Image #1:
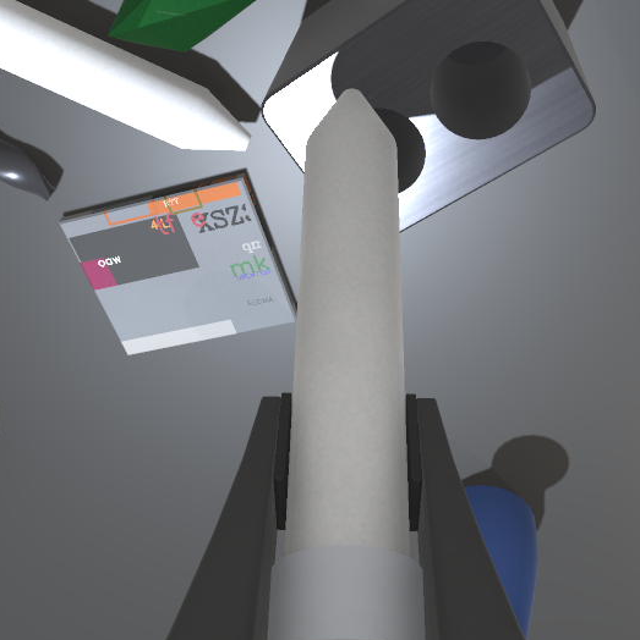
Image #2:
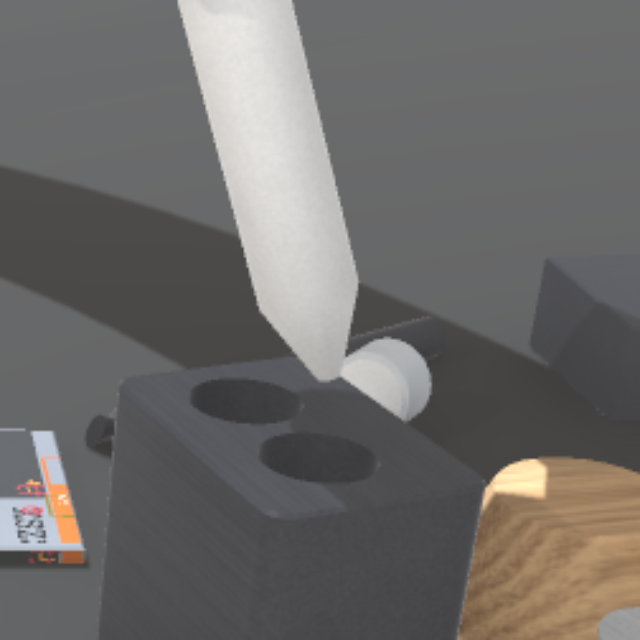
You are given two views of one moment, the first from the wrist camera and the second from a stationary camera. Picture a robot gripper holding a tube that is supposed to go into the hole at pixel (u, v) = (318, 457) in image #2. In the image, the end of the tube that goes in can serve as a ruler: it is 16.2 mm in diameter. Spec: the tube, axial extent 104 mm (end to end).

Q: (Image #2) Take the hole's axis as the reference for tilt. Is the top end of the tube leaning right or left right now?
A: Left

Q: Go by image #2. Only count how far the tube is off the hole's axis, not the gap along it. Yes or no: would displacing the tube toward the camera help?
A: Yes

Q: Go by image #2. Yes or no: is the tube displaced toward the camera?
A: No

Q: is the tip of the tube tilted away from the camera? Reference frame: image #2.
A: yes

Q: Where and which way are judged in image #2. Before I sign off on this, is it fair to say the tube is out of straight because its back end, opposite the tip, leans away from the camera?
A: No
